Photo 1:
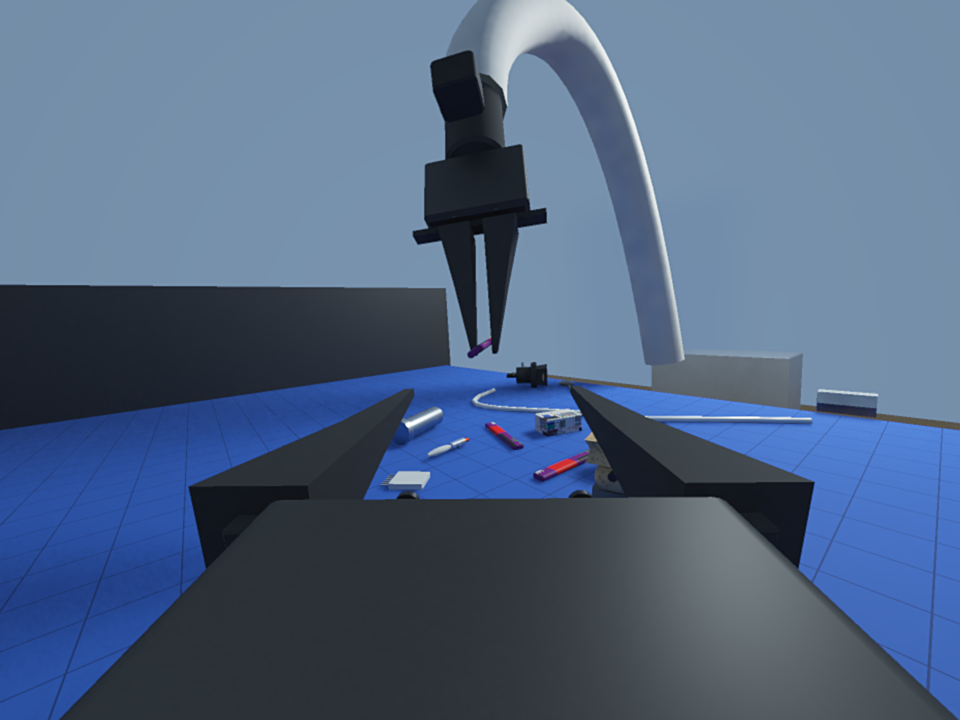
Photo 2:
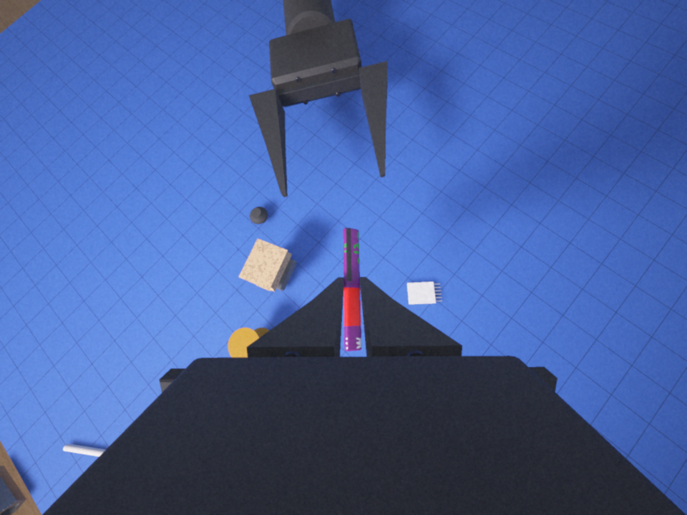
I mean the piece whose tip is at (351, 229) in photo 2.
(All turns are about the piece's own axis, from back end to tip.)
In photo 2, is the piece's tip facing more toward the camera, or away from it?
Away
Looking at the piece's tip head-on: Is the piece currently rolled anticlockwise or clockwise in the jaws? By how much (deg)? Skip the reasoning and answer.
Anticlockwise, 28.5 degrees
